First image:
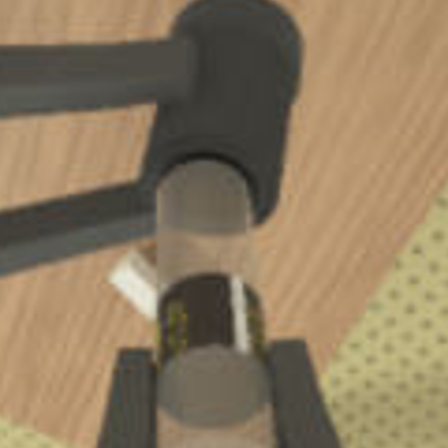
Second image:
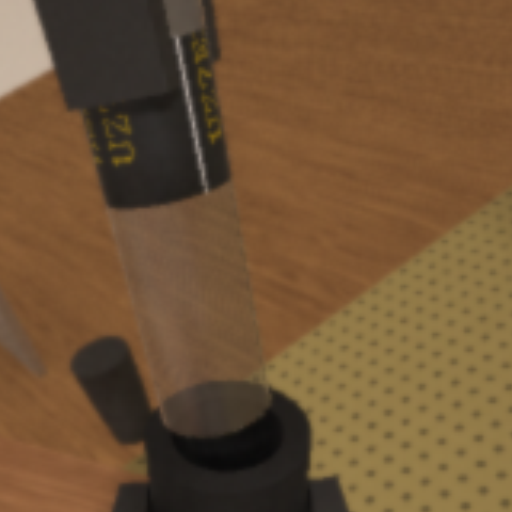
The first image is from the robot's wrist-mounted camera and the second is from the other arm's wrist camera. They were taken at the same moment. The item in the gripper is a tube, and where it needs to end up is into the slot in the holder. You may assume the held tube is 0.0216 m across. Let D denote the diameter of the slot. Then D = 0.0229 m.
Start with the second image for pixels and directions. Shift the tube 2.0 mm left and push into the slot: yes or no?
No. That move goes the wrong way. Tilt the tube's tail end 9.3° right and 12.7° toward the camera, pivoting on its tip. Move the tube 2.0 mm right. Then push it straight in.
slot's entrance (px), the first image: [209, 187]
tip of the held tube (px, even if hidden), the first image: [202, 198]
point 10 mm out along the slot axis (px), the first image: [203, 218]
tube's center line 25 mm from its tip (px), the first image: [206, 262]
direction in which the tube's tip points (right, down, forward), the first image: [-0.02, -0.69, 0.72]
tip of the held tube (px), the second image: [217, 412]
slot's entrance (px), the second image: [227, 432]
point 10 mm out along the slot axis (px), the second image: [226, 393]
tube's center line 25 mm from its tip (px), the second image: [190, 289]
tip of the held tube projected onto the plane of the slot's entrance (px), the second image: [218, 433]
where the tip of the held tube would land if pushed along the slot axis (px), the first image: [206, 181]
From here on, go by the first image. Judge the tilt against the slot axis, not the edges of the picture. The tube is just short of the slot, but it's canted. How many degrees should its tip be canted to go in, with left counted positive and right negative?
-7.8°
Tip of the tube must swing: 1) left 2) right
2
